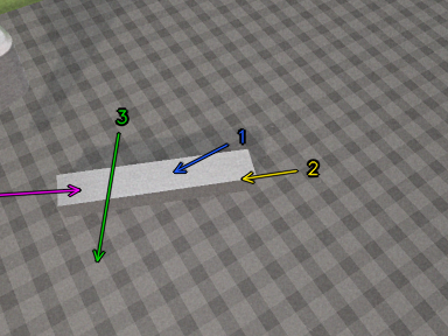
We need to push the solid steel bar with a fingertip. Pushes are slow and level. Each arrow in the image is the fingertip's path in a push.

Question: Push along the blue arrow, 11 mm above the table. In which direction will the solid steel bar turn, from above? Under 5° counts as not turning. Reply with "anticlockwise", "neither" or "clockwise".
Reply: clockwise
